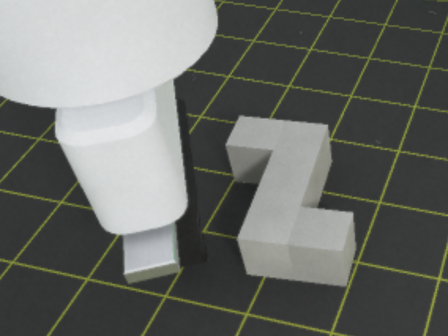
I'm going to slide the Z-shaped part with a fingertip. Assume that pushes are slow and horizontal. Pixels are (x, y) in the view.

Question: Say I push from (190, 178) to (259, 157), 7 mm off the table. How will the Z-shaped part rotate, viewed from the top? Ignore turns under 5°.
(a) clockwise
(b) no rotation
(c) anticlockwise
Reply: a

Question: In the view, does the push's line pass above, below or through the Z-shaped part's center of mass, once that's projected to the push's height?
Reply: Above it

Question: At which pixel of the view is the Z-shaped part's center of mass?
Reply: (289, 195)

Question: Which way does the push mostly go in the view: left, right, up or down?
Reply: right
